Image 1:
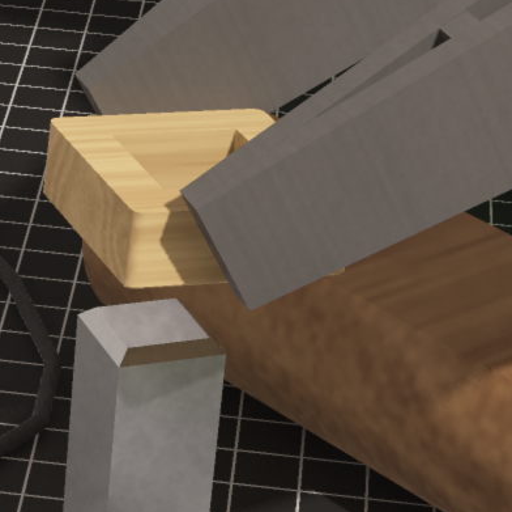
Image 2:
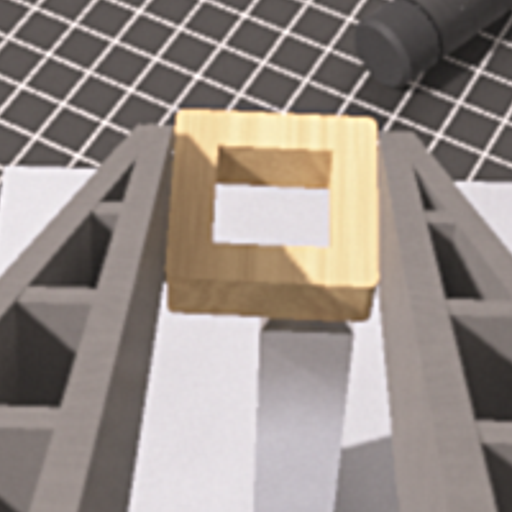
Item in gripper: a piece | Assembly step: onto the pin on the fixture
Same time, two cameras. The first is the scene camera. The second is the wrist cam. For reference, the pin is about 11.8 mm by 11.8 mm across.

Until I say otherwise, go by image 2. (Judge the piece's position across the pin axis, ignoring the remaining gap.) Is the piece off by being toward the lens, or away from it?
Toward the lens, 1.3 mm.

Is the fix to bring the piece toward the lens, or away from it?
Away from the lens, 1.3 mm.

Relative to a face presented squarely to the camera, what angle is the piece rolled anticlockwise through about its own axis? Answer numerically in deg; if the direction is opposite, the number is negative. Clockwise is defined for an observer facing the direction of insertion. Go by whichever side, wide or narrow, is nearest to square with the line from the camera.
2

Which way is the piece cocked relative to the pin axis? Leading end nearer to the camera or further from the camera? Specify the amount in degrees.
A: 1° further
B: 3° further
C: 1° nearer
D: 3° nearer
B

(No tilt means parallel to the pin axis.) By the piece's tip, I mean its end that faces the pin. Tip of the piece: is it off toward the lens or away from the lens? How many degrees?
Away from the lens, 3°

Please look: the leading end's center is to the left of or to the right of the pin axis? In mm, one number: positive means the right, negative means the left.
-4.8

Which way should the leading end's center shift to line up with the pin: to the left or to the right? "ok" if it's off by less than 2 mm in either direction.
right

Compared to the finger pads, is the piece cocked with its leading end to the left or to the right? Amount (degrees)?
left, 2°

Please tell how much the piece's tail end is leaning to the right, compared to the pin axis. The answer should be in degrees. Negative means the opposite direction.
1

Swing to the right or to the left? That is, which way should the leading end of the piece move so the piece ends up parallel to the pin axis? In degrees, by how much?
right, 1°
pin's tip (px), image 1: [152, 322]
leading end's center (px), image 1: [191, 232]
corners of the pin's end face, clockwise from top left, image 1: [95, 307], [176, 298], [209, 337], [127, 347]
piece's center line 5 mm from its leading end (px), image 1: [197, 186]
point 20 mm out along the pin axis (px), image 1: [168, 144]
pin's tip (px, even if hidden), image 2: [307, 287]
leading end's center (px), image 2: [271, 233]
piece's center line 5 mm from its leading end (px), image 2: [273, 209]
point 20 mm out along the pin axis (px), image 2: [315, 188]
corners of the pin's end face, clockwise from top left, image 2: [272, 256], [344, 259], [344, 318], [270, 316]
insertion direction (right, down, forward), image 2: [-0.01, 0.60, 0.80]
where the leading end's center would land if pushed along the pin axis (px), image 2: [268, 293]
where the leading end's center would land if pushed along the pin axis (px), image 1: [180, 343]

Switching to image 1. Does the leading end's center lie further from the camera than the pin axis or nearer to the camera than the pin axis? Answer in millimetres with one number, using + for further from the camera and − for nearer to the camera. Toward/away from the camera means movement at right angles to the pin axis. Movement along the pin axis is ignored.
-4.0

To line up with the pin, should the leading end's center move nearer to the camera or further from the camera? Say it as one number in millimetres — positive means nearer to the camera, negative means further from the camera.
-4.0
